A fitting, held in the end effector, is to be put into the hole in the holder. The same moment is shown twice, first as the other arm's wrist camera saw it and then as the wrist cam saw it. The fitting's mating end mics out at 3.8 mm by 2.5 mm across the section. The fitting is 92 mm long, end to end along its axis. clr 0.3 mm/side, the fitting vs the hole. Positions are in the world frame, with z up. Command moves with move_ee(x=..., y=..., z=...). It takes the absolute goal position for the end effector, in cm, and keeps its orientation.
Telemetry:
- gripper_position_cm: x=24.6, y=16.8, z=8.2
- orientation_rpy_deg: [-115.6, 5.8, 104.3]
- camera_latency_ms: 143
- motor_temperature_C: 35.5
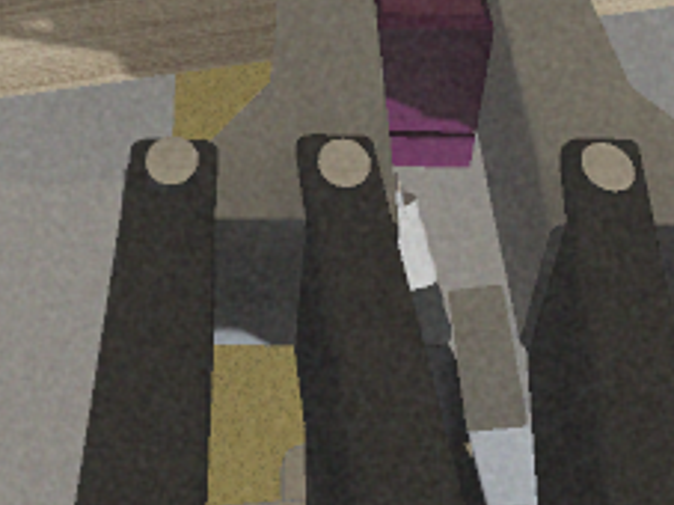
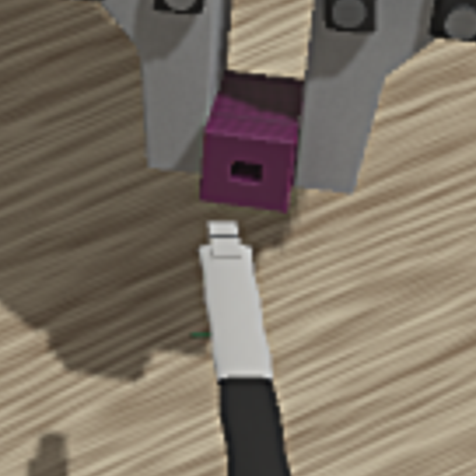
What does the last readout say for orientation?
[-115.6, 5.8, 104.3]

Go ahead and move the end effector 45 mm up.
move_ee(x=24.6, y=16.8, z=12.7)
